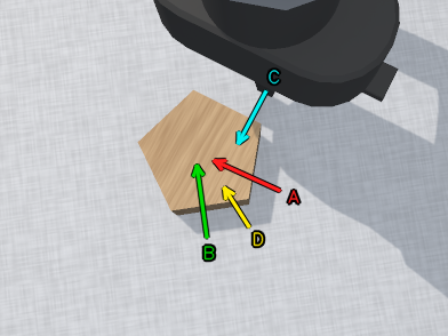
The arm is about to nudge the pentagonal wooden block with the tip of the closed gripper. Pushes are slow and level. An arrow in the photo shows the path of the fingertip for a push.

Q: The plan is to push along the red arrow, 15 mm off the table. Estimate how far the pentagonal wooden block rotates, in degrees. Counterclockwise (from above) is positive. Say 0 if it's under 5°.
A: 0
